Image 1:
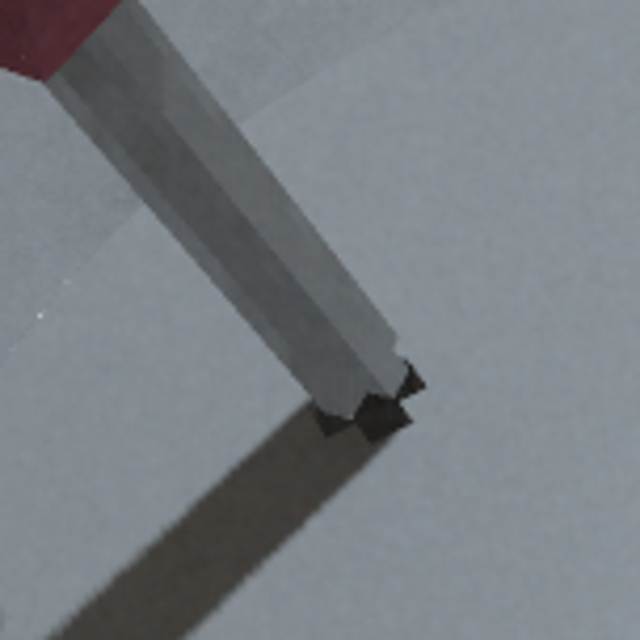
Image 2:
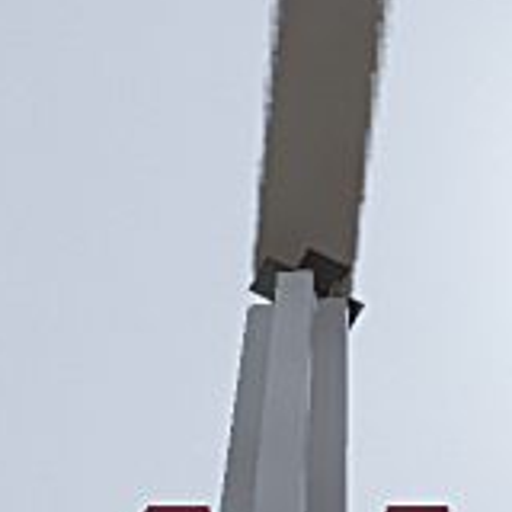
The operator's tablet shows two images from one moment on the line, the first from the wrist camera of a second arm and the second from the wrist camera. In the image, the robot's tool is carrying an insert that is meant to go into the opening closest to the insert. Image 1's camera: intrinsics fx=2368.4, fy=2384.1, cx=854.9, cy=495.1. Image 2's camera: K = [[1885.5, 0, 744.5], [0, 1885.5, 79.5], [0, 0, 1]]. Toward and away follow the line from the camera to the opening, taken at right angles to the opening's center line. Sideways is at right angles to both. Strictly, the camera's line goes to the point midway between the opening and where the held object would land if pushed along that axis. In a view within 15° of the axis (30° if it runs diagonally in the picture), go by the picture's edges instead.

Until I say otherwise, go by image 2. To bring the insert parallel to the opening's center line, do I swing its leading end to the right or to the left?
Right
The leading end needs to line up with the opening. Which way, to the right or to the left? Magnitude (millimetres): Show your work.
Leading end at (299, 316), opening at (306, 297)
Gap along the axis ≈ 3.0 mm
Pushed straight in, it lands at (306, 298)
Its miss has a component of 0.1 px to the left
Scale that way ≈ 11.41 px/mm
Offset = 0.1 / 11.41 = 0.0 mm
=> 0.0 mm
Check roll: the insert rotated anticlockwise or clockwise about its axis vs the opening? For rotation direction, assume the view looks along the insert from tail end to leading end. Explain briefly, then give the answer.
Across its leading end, its midline runs from (249, 321) to (348, 312)
Matched to the opening, that would run from (254, 296) to (342, 335)
So it's rolled about 31° anticlockwise
=> Anticlockwise
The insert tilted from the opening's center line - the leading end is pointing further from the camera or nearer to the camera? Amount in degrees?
14° further
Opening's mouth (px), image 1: (366, 396)
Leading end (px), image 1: (361, 374)
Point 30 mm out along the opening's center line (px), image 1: (293, 147)
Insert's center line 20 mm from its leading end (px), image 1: (247, 233)
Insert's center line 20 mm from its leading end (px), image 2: (292, 413)
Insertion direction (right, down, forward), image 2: [0.00, -0.44, 0.90]
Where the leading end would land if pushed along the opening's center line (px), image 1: (367, 396)
